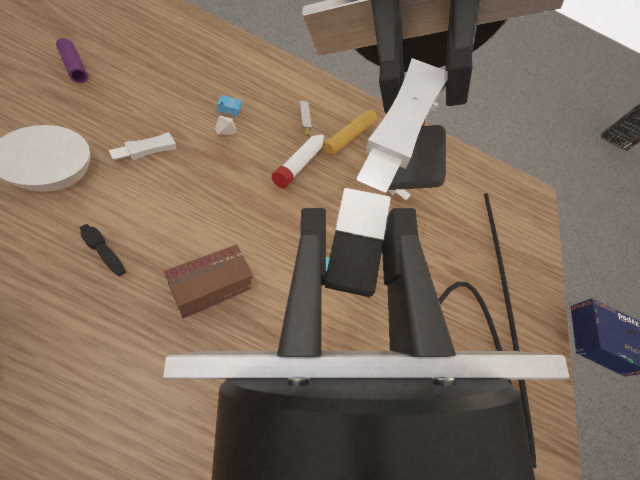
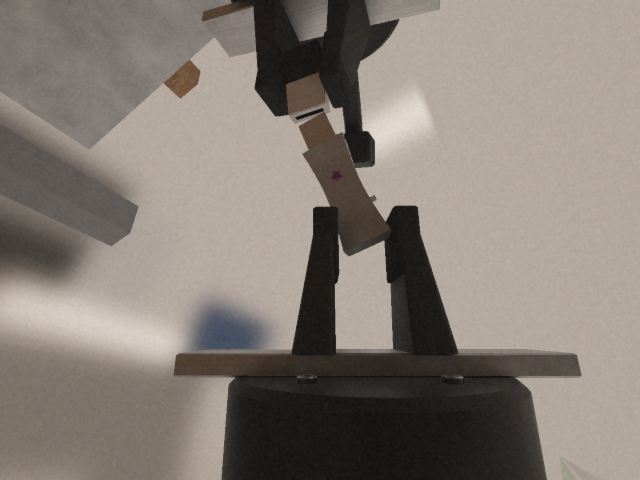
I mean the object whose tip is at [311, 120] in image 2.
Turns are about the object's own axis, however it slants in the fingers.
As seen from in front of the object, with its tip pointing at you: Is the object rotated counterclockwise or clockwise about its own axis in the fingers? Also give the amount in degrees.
18 deg clockwise
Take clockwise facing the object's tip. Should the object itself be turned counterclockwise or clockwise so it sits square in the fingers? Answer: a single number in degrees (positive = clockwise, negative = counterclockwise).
-18
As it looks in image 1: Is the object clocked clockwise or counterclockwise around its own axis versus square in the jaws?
Clockwise
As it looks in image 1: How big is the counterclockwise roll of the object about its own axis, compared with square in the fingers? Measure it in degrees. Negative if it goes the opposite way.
-18
